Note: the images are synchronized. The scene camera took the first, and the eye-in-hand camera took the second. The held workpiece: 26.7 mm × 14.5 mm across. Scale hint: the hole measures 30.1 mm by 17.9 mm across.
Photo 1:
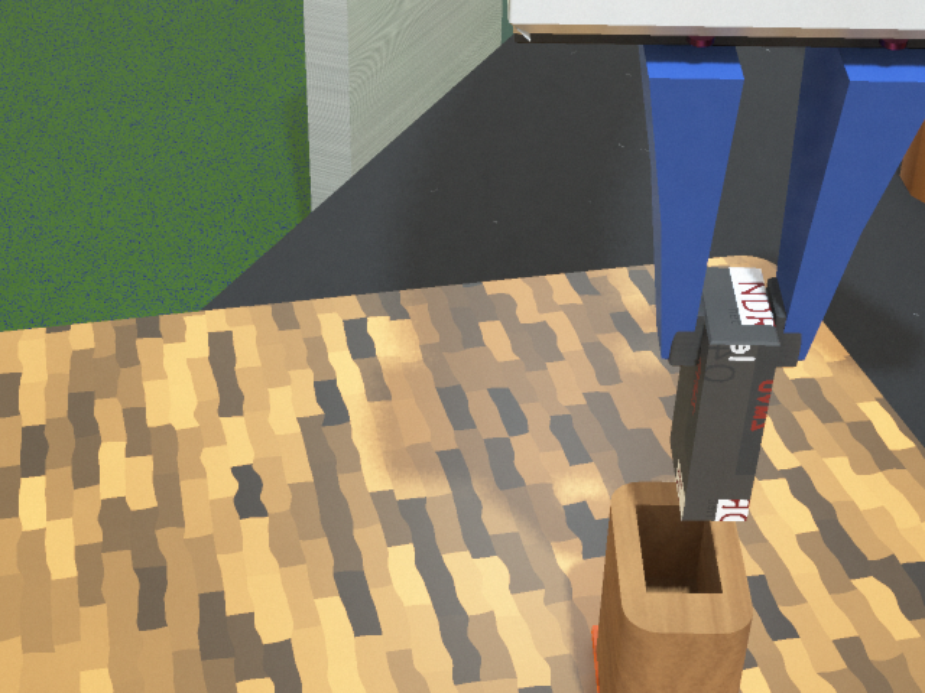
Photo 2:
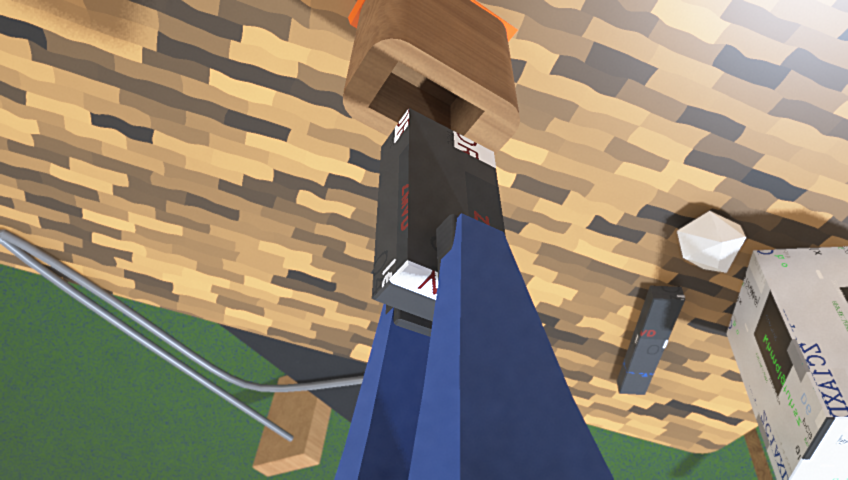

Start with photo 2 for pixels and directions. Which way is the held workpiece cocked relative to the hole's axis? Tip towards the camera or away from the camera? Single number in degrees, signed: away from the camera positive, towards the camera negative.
-1

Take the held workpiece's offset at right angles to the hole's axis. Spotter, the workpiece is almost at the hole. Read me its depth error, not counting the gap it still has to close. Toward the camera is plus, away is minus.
+3.0 mm

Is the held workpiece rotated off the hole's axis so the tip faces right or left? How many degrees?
2° left

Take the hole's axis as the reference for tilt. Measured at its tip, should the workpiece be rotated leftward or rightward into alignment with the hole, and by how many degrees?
Rightward, 2°
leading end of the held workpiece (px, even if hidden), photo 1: [706, 481]
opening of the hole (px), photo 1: [677, 547]
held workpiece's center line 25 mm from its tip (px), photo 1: [720, 399]
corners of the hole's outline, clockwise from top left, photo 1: [635, 504], [706, 505], [723, 593], [646, 592]
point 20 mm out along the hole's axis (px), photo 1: [686, 485]
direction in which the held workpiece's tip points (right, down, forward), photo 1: [-0.02, 0.78, 0.63]
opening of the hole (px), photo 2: [426, 109]
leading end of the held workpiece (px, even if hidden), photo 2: [437, 148]
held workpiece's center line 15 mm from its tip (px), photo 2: [439, 185]
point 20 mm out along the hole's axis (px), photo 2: [425, 150]
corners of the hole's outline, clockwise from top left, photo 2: [398, 61], [484, 111], [451, 151], [368, 107]
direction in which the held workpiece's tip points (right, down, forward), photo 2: [0.00, -0.74, 0.68]
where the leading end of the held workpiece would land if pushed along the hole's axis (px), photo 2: [438, 100]
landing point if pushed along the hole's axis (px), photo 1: [696, 551]
